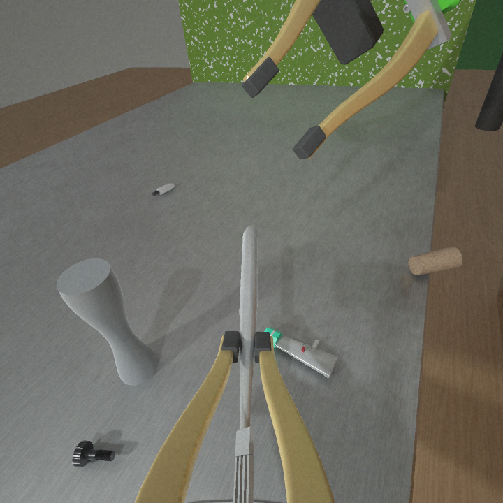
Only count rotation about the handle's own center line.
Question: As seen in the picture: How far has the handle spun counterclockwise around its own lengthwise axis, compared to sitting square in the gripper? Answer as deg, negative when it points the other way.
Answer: -22
